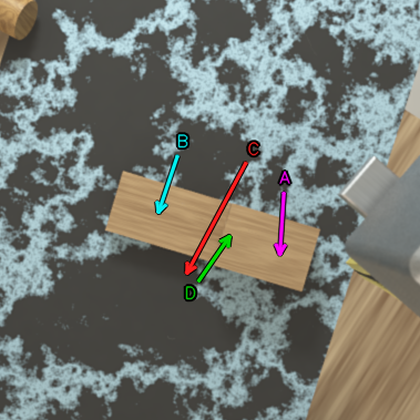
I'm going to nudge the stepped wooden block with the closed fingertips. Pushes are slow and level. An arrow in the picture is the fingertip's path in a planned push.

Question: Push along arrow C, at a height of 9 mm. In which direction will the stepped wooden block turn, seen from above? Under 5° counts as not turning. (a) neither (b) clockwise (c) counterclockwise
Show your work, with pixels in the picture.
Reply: The push goes from (245, 163) to (187, 272).
In the picture, it goes mostly down.
The center of mass is at (228, 234).
The push's line passes left of the center of mass.
Pushing down, left of the center of mass, turns it counterclockwise.
Answer: c
